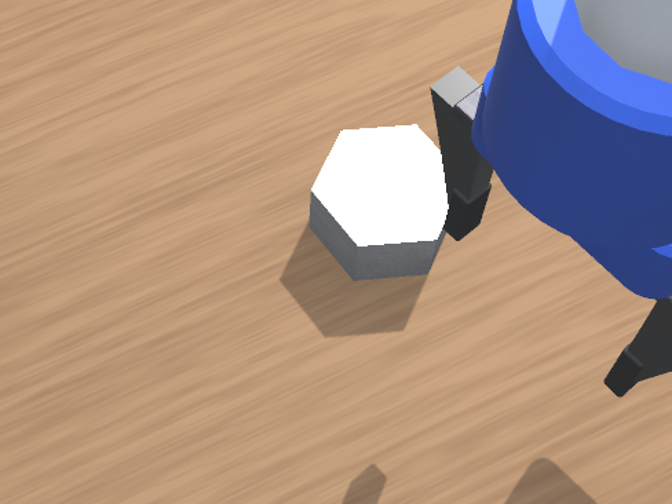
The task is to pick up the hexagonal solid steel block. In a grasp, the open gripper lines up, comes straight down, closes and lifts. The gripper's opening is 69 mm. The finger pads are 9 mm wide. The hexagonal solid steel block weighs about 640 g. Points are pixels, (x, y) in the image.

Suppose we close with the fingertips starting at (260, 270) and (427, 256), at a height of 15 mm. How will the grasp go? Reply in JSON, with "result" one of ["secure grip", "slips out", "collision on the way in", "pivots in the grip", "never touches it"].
{"result": "collision on the way in"}
